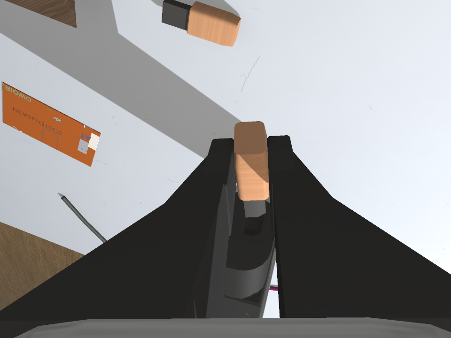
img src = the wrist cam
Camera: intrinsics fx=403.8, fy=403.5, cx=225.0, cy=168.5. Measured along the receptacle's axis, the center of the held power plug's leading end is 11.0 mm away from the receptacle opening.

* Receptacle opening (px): (252, 222)
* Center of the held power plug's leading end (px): (255, 204)
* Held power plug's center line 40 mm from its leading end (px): (250, 143)
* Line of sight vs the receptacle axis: 33.8°
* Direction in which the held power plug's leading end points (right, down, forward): [0.11, 0.59, 0.80]
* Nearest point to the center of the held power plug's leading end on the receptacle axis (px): (254, 208)
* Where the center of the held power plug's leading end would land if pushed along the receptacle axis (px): (253, 219)
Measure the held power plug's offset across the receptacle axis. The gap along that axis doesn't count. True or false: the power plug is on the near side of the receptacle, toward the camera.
False
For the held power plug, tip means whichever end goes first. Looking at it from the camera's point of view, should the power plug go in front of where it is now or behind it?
front
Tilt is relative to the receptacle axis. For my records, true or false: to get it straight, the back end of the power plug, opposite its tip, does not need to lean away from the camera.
False
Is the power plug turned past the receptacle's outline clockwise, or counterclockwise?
counterclockwise
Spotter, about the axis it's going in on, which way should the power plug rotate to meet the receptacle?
Clockwise
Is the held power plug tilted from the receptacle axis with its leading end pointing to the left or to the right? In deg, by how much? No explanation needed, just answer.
Right, 5.9°
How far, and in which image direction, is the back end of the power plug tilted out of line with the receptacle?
5.9° to the left
